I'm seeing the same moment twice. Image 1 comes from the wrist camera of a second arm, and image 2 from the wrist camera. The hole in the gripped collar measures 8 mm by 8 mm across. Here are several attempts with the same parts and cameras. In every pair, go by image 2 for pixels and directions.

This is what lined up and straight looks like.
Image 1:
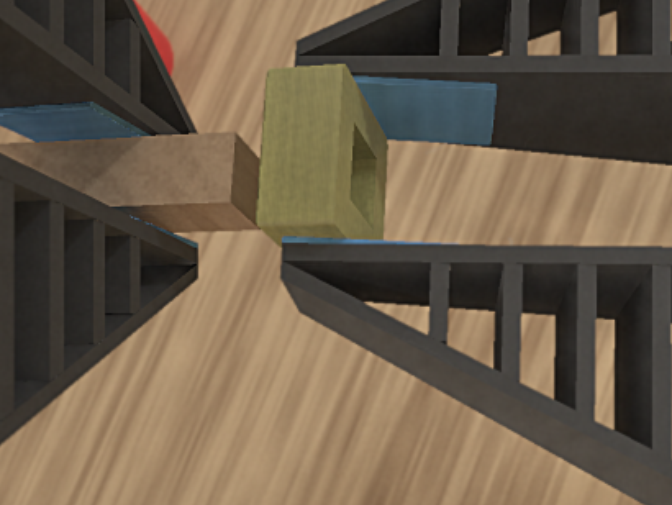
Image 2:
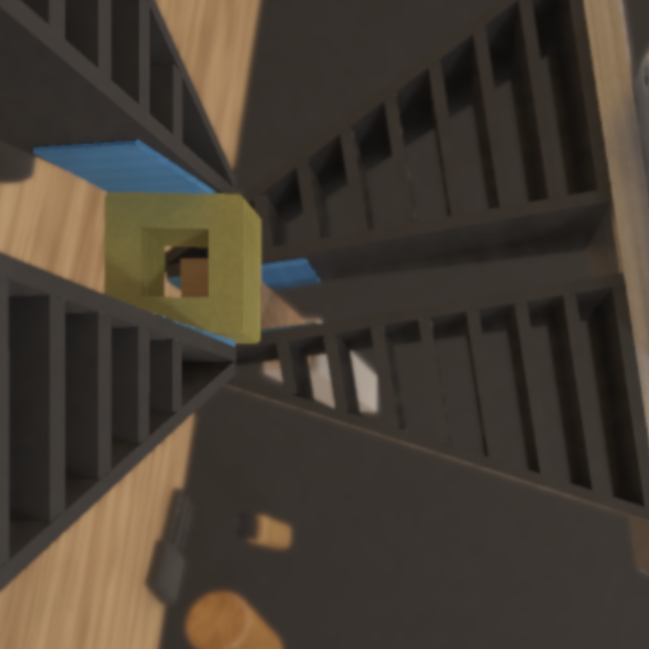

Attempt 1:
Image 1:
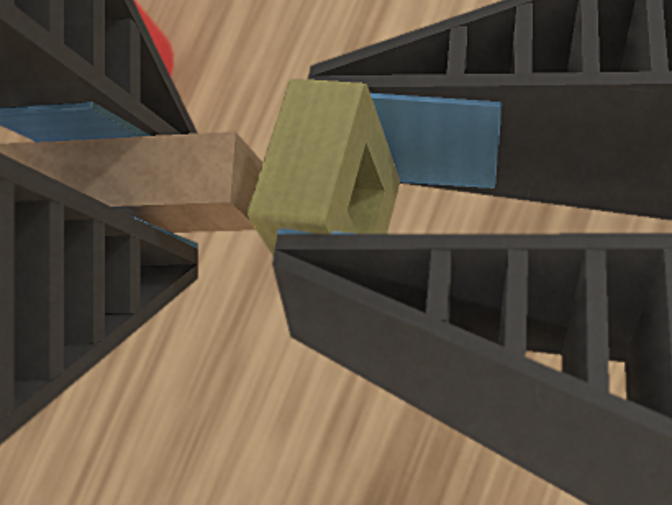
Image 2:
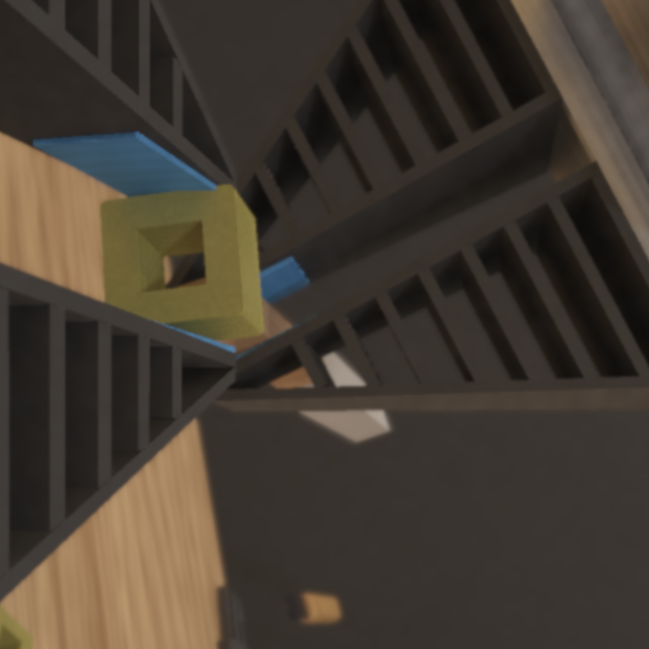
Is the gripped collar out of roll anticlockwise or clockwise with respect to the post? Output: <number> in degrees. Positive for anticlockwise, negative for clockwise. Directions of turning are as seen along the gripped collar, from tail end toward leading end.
-12
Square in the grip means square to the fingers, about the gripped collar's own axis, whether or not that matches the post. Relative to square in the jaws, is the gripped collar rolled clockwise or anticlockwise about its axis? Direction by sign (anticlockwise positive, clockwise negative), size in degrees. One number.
8
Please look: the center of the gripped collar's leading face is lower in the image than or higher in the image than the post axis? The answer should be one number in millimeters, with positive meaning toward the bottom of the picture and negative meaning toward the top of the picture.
-1.4

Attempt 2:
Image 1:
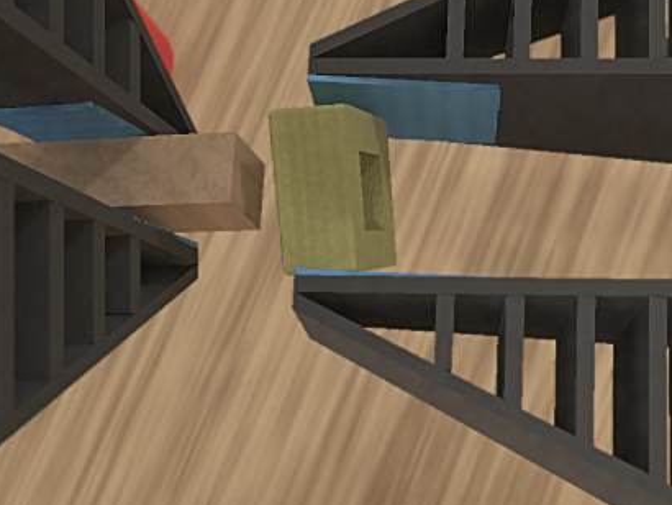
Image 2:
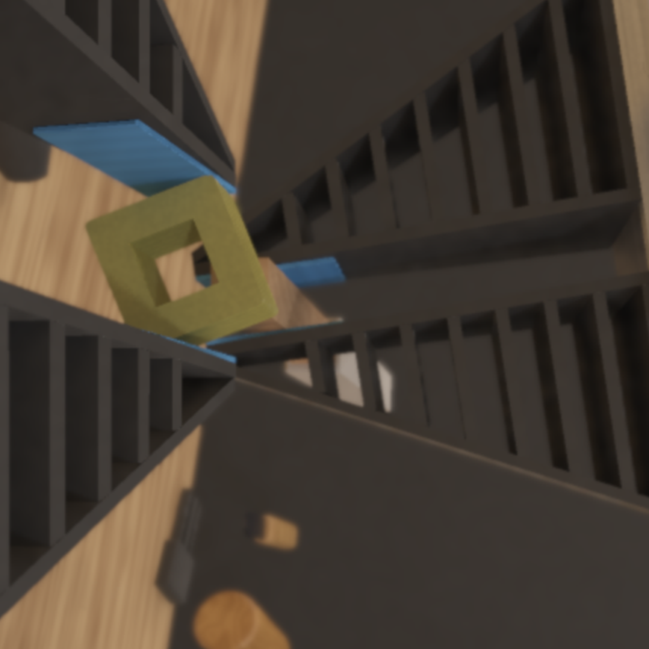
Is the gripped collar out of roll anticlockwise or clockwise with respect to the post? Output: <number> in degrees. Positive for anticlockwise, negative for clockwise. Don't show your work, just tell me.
22
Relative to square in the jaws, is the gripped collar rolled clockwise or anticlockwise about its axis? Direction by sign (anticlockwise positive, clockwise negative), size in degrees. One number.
22
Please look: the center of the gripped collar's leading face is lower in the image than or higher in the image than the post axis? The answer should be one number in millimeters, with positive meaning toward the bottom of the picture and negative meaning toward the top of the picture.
0.1
